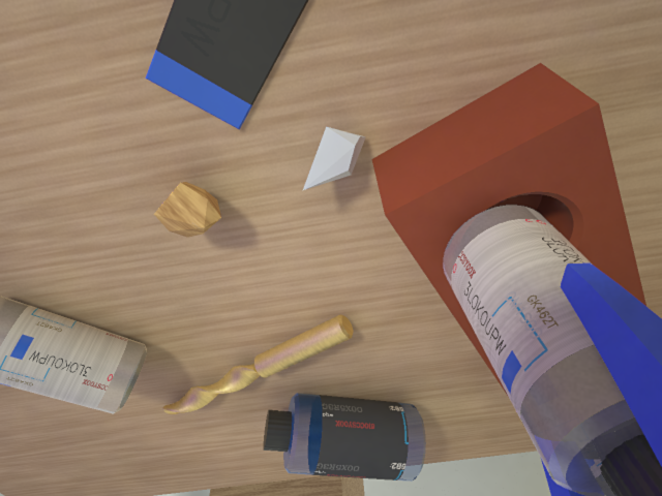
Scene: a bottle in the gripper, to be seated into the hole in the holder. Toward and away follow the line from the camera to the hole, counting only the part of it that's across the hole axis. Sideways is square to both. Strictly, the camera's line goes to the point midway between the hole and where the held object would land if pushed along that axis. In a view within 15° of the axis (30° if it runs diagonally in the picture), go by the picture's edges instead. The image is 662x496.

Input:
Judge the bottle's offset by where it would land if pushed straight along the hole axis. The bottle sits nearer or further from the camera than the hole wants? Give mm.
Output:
Nearer, 6.3 mm.

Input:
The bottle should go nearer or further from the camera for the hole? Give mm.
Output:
Further, 6.3 mm.

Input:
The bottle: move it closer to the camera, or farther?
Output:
Farther

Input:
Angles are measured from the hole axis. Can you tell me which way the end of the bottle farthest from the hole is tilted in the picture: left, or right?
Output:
Right

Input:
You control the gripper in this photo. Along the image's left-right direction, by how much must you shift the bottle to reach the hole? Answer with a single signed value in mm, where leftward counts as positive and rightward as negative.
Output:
-7.2 mm

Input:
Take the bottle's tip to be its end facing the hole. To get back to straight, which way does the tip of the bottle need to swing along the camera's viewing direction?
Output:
Toward the camera
